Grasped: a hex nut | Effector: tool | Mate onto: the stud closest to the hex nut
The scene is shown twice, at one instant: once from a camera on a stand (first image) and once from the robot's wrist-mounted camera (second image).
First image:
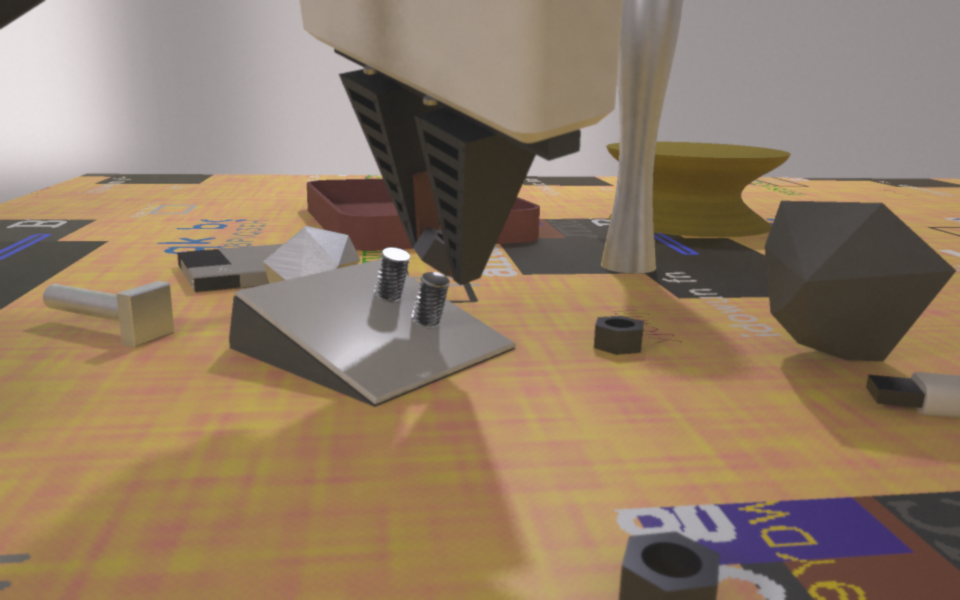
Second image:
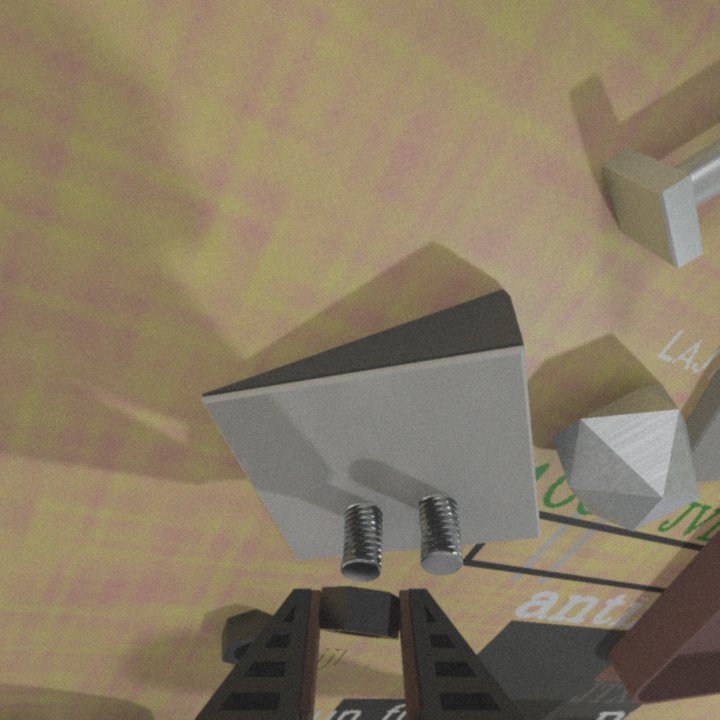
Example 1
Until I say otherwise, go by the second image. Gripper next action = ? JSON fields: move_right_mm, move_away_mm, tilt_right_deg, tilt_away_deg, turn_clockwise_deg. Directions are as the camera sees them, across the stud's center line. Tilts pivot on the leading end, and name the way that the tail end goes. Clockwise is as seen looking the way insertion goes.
{"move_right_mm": -0.6, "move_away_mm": 0.6, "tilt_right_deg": 3, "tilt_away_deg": -21, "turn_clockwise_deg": 0}
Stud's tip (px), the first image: [435, 278]
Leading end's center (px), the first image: [436, 263]
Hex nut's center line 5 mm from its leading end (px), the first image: [444, 251]
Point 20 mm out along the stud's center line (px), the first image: [449, 222]
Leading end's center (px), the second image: [362, 592]
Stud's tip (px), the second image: [360, 572]
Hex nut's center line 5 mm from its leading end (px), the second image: [359, 616]
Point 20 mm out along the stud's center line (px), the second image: [355, 662]
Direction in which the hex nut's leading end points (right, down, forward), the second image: [0.11, -0.87, 0.49]
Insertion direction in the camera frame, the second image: [0.05, -0.64, 0.77]
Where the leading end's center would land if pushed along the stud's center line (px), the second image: [363, 571]
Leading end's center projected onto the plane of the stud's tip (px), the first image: [433, 277]
